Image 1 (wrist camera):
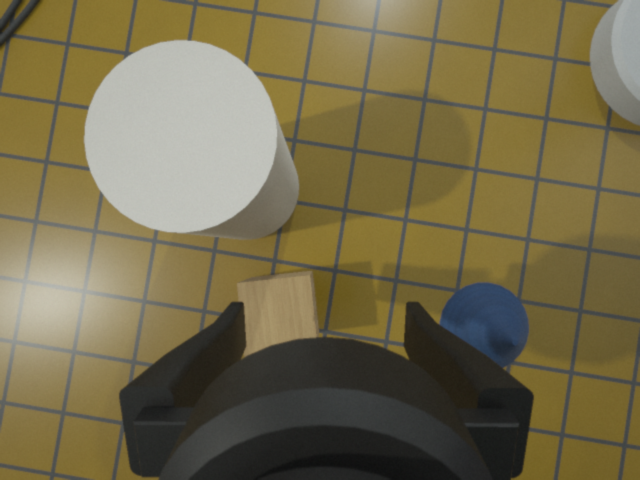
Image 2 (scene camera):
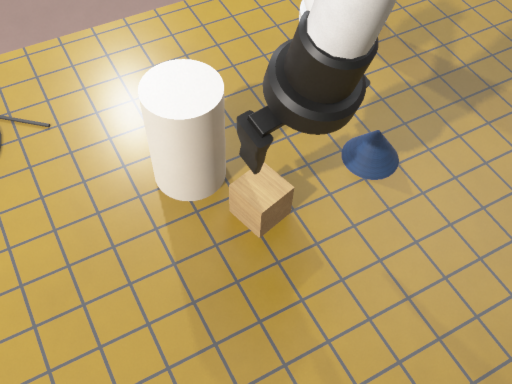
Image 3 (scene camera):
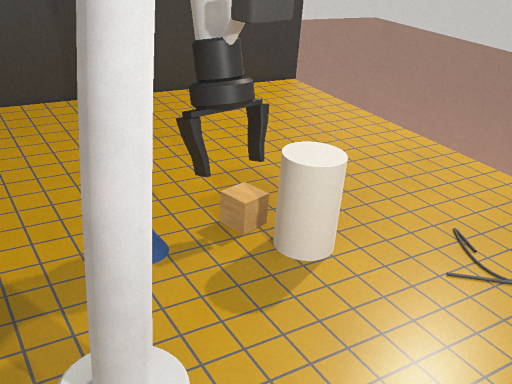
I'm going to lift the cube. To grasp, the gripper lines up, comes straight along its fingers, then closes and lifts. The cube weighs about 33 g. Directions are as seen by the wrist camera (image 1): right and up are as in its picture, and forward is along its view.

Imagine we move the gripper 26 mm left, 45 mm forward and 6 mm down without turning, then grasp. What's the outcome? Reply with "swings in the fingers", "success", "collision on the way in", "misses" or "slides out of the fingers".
success

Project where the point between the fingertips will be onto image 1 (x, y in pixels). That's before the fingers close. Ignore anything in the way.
(275, 317)

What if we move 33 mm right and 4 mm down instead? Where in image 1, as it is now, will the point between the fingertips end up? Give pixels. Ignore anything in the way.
(404, 335)

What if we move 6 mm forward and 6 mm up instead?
(324, 308)

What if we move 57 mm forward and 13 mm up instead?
(323, 278)

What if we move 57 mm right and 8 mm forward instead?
(455, 321)

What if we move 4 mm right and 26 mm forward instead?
(332, 312)

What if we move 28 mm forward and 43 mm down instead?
(324, 398)

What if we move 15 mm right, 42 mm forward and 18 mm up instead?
(352, 273)

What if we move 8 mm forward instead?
(324, 321)
